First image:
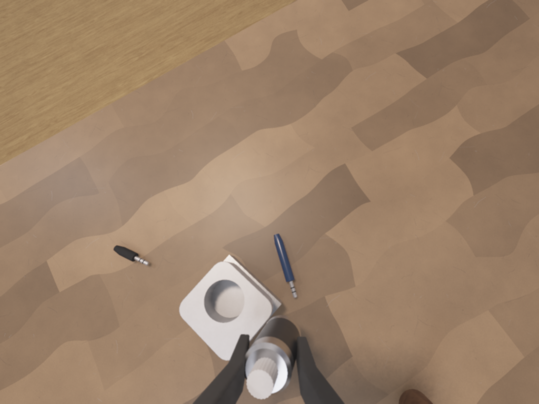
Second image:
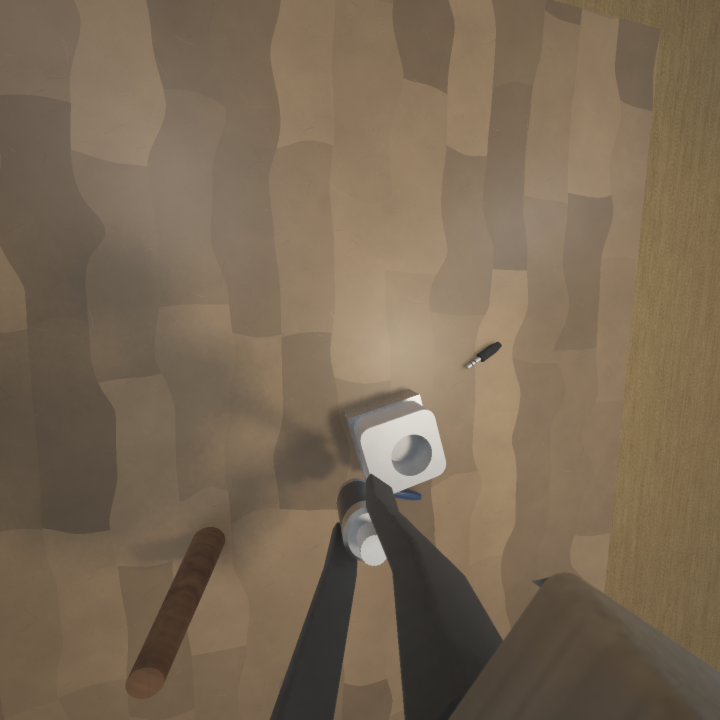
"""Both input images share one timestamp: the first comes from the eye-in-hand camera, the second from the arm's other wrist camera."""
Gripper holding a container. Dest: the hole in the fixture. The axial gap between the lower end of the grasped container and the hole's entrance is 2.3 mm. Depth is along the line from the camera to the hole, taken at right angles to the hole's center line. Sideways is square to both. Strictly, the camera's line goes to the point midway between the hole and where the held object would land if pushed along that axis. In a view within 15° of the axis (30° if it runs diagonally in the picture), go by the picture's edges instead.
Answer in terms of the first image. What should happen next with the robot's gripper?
Swing the container's back end 9 degrees right and 8 degrees toward the top of the picture, pivoting on its leading end. Move the container 40.2 mm left and 20.0 mm toward the top of the picture. Then guide it straight in.
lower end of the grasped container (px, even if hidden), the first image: (282, 333)
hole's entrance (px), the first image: (224, 300)
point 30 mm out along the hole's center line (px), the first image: (212, 306)
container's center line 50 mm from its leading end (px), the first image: (265, 371)
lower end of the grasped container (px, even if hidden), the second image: (355, 497)
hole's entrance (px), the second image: (412, 455)
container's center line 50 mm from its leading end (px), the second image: (370, 537)
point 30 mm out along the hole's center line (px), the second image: (432, 478)
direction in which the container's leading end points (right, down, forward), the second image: [-0.15, 0.11, 0.98]
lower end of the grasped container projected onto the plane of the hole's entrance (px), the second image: (354, 495)
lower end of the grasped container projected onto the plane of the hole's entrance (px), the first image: (282, 332)
